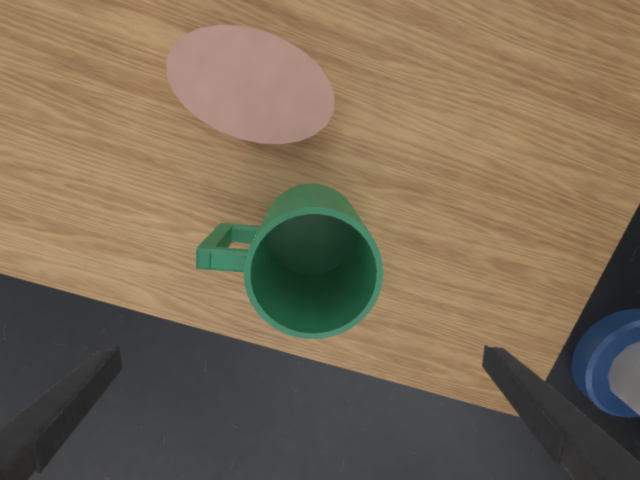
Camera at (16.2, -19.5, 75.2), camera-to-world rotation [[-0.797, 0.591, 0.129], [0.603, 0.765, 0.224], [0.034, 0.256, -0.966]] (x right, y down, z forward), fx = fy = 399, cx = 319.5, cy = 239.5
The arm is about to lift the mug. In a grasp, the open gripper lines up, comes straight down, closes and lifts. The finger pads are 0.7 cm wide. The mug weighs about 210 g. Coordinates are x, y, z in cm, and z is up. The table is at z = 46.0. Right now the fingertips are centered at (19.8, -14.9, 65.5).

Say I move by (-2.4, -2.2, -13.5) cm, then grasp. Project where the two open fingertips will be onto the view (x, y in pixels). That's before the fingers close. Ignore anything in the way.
(230, 180) and (399, 182)

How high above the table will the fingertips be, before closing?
6.0 cm

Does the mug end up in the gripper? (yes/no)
no

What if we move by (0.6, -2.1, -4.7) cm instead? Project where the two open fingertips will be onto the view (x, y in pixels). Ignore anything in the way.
(125, 260) and (388, 260)

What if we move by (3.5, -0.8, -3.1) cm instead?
(72, 348) and (352, 347)

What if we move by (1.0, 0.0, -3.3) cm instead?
(142, 322) and (419, 321)

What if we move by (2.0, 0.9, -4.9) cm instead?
(157, 334) and (401, 333)

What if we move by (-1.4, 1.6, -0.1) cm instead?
(201, 368) and (551, 366)
